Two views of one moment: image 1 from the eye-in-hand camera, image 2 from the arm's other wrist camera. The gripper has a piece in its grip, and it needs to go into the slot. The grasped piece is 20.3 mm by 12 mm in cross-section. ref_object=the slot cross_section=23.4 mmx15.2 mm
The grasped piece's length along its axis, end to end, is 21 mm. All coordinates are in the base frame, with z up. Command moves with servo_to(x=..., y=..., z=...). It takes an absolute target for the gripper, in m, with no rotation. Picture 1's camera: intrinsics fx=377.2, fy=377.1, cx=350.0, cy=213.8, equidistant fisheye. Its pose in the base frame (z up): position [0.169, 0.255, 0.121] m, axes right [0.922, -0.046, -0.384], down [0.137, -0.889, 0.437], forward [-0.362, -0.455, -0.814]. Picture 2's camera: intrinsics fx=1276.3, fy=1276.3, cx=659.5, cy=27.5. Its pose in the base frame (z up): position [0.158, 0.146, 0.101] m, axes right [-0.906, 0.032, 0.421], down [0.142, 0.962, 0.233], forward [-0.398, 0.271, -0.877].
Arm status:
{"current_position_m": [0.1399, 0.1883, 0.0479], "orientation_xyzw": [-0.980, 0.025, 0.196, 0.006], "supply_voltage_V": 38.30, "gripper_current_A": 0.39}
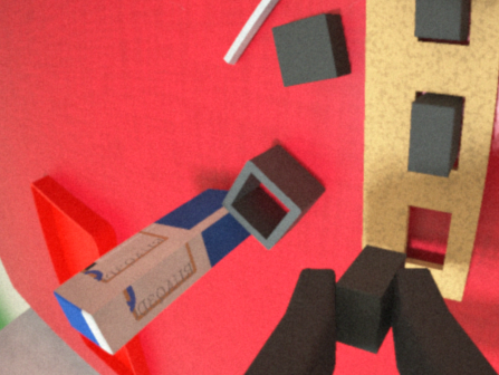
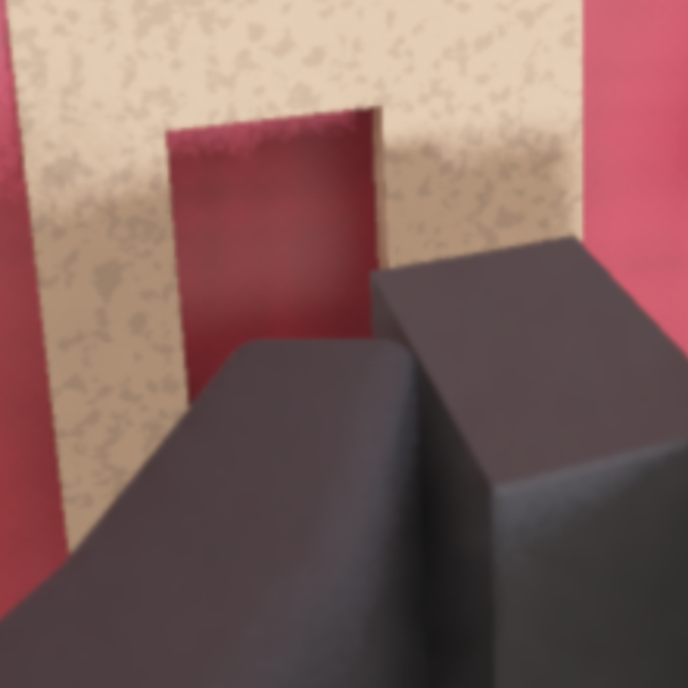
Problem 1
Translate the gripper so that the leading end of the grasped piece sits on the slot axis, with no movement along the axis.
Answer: servo_to(x=0.1469, y=0.1885, z=0.0479)
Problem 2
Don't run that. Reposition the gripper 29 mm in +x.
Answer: servo_to(x=0.1689, y=0.1883, z=0.0479)
